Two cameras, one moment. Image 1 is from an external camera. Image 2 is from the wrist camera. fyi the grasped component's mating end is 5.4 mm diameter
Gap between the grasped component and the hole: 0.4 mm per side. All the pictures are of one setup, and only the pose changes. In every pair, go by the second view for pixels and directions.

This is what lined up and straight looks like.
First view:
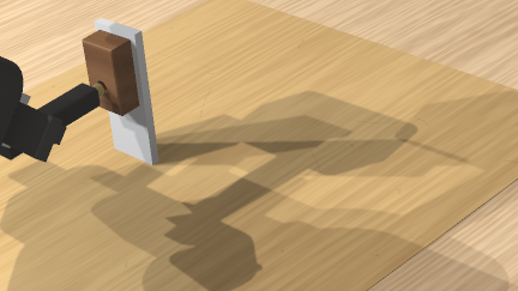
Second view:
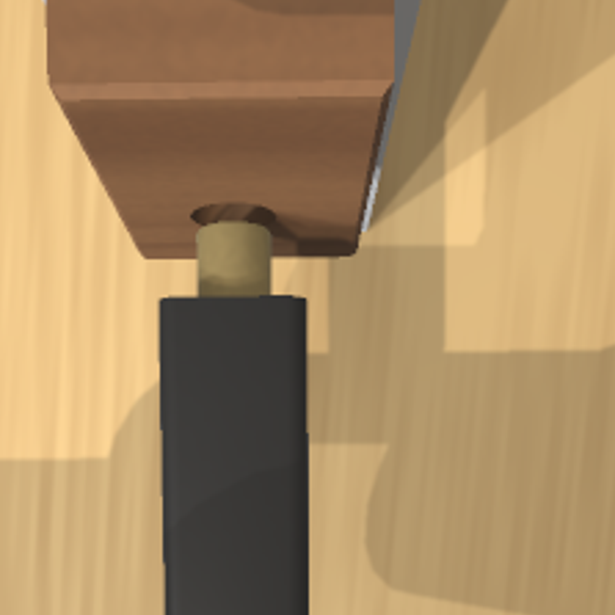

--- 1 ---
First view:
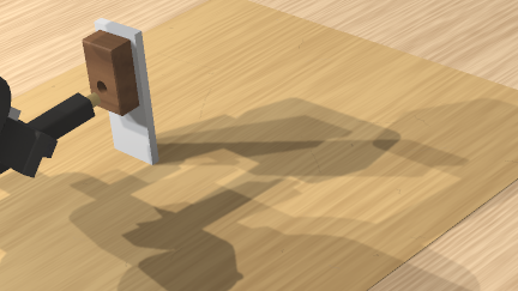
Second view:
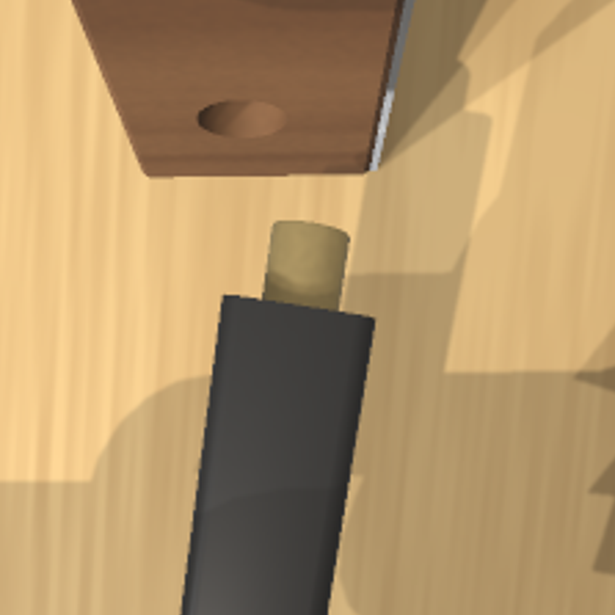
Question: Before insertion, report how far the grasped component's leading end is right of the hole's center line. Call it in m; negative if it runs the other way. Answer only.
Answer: +0.005

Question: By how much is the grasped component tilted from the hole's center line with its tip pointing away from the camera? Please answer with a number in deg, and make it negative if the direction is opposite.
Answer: -7
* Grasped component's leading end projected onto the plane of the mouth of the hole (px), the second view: (310, 117)
